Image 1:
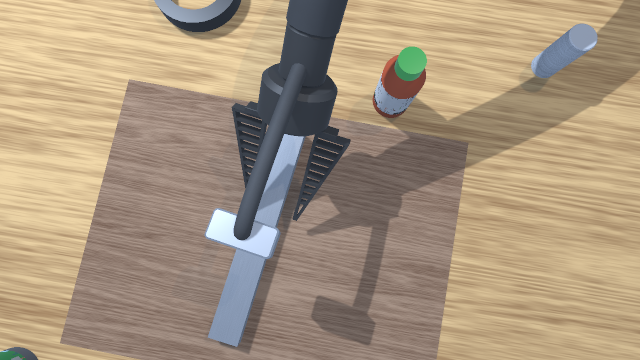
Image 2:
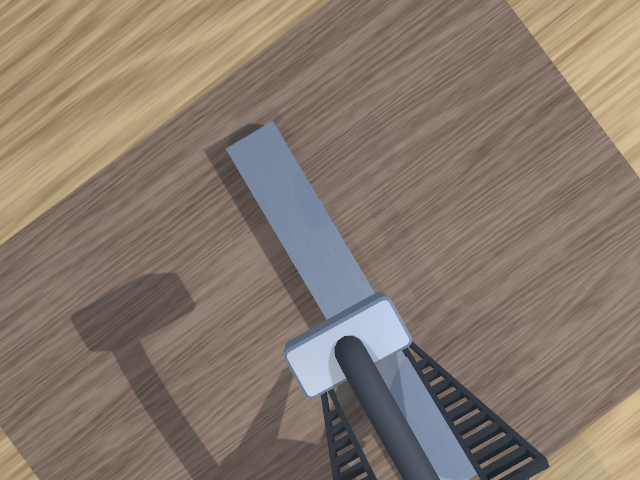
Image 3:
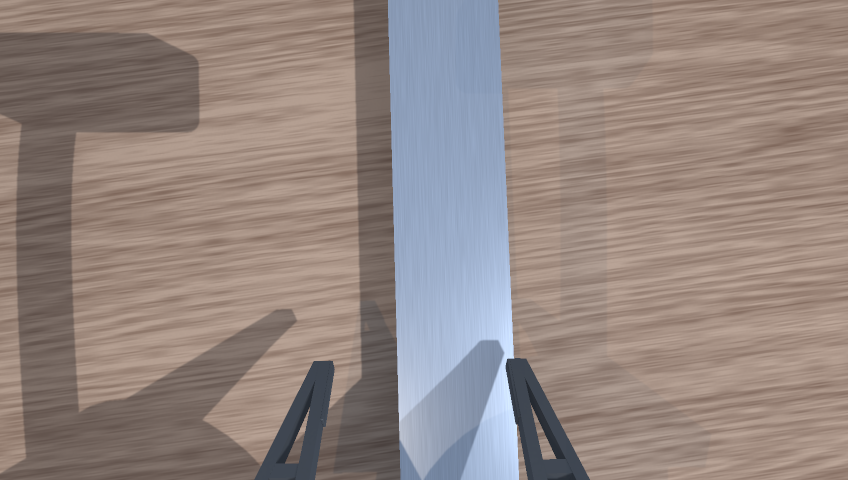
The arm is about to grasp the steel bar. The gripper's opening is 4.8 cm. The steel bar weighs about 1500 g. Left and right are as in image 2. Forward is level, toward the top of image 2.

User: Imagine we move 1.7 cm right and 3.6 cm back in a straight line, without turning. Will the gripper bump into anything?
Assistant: No.
